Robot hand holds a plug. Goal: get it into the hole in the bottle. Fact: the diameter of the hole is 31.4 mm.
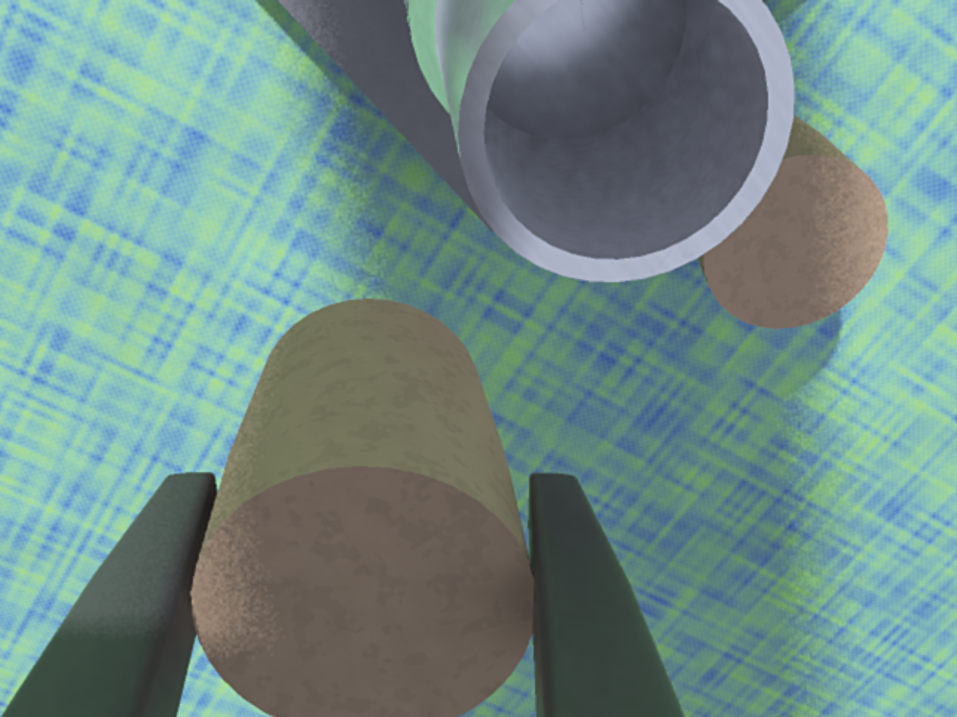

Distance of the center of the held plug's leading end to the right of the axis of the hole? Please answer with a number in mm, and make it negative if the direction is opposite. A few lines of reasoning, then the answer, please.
Leading end at [370, 400], hole at [626, 126]
Gap along the axis ≈ 3.2 mm
Pushed straight in, it lands at [370, 387]
Its miss has a component of 306.6 px to the left
Scale that way ≈ 8.61 px/mm
Offset = 306.6 / 8.61 = 35.6 mm
Final answer: -35.6
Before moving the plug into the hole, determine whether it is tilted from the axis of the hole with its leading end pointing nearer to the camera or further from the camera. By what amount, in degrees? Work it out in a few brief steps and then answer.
Leading end at [370, 400]
30 mm back along its center line: [366, 542]
If it were straight, that would be at [376, 546]
The difference has a component of 5.4 px nearer to the camera
At about 7.96 px/mm, that's 5.4 / 7.96 = 0.7 mm
Its back end leans asin(0.7 / 30) = 1° that way, so its leading end points further from the camera
Final answer: 1 degree further
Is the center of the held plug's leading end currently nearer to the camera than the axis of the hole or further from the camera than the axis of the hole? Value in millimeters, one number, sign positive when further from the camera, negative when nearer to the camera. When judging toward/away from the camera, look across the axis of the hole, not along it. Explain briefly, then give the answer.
Leading end at [370, 400], hole at [626, 126]
Gap along the axis ≈ 3.2 mm
Pushed straight in, it lands at [370, 387]
Its miss has a component of 192.0 px further from the camera
Scale that way ≈ 7.91 px/mm
Offset = 192.0 / 7.91 = 24.3 mm
Final answer: 24.3
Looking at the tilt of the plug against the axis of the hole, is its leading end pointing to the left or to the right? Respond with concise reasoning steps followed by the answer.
Leading end at [370, 400]
30 mm back along its center line: [366, 542]
If it were straight, that would be at [376, 546]
The difference has a component of 8.5 px to the left
At about 9.65 px/mm, that's 8.5 / 9.65 = 0.9 mm
Its back end leans asin(0.9 / 30) = 2° that way, so its leading end points to the right
Final answer: Right
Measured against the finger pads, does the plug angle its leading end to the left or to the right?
Left
